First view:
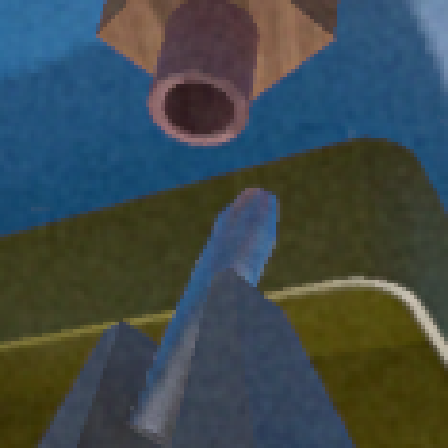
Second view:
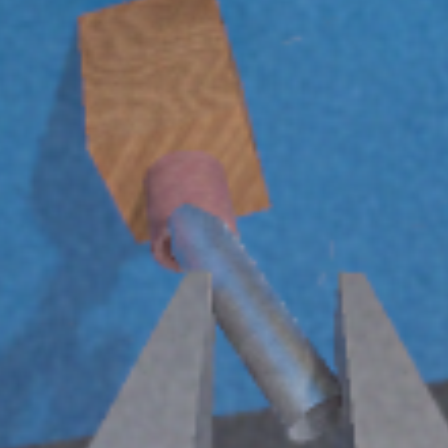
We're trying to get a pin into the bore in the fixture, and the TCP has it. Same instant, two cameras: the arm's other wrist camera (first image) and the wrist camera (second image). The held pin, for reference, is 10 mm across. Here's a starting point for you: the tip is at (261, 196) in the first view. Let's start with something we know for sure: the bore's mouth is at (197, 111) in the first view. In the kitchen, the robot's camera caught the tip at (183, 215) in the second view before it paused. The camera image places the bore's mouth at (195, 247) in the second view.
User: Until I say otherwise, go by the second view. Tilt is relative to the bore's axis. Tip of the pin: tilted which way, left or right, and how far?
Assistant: 20° to the left

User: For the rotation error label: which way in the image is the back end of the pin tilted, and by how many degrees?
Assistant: Right, 20°

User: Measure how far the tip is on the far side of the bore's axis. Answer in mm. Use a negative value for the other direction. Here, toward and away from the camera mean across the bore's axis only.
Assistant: -16

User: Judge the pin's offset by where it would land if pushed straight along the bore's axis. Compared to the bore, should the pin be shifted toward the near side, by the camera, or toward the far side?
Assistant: Toward the far side, 16 mm.

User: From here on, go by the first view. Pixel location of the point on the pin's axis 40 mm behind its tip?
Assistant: (162, 418)

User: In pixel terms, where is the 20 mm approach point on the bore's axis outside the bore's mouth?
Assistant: (178, 210)

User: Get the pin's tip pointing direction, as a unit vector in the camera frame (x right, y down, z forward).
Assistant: [0.40, -0.87, 0.29]

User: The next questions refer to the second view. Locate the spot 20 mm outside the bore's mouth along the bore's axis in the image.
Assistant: (210, 336)

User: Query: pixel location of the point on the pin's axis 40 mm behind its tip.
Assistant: (309, 401)

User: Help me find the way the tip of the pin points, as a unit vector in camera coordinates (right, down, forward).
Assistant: [-0.49, -0.69, 0.54]

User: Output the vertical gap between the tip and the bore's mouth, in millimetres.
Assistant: 7 mm

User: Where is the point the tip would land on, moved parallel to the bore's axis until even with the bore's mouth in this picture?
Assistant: (179, 187)

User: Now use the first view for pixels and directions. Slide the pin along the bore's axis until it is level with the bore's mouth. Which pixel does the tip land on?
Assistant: (265, 166)

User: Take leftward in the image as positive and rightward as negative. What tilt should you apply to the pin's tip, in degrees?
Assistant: 14°

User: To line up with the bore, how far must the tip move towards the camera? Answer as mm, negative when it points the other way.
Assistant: 11
